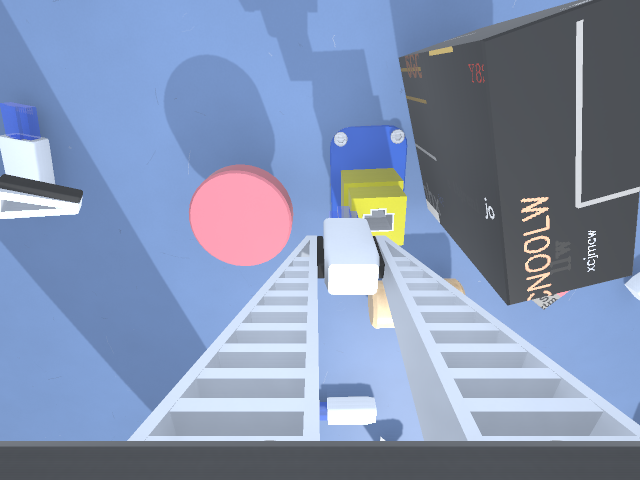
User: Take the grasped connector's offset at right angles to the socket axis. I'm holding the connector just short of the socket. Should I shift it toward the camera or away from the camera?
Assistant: I should shift it away from the camera.

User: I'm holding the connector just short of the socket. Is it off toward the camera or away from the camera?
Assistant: It's off toward the camera.

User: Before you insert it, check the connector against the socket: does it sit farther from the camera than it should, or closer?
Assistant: Closer

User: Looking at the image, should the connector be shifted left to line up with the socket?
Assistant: No

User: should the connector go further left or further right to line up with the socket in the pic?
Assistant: further right
